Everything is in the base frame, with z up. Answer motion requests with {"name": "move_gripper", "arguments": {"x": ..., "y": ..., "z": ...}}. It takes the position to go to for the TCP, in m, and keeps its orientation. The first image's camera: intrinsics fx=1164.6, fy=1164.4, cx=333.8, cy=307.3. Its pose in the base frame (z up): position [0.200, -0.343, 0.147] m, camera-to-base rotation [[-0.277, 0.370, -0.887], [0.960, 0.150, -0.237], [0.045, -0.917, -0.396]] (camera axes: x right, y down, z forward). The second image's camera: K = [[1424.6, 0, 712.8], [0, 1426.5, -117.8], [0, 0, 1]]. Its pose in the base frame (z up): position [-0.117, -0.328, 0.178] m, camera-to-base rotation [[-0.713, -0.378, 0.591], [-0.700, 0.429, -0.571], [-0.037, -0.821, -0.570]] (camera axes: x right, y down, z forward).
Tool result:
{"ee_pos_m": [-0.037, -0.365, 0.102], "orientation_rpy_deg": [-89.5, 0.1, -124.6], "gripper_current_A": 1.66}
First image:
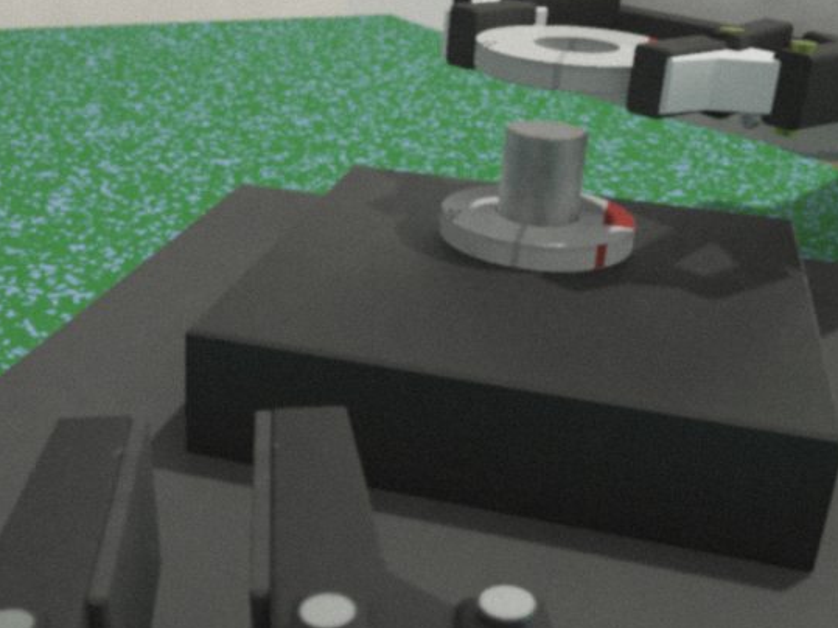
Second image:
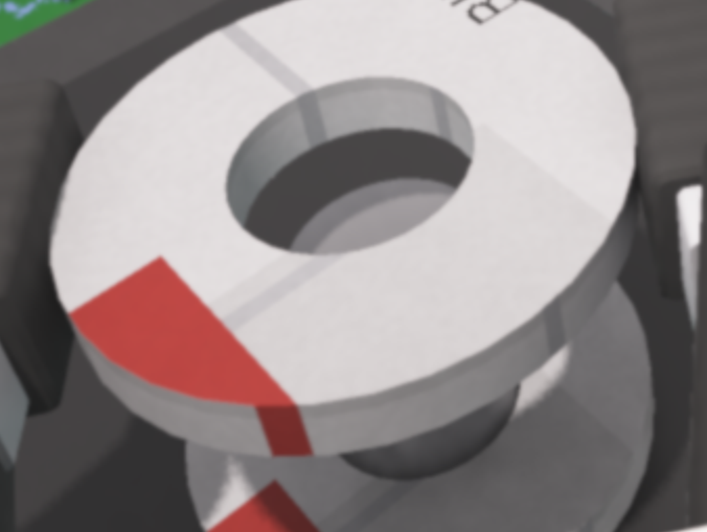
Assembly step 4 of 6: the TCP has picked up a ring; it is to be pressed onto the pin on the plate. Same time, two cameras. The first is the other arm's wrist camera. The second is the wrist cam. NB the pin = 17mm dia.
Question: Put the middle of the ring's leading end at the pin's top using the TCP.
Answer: {"name": "move_gripper", "arguments": {"x": -0.032, "y": -0.368, "z": 0.090}}
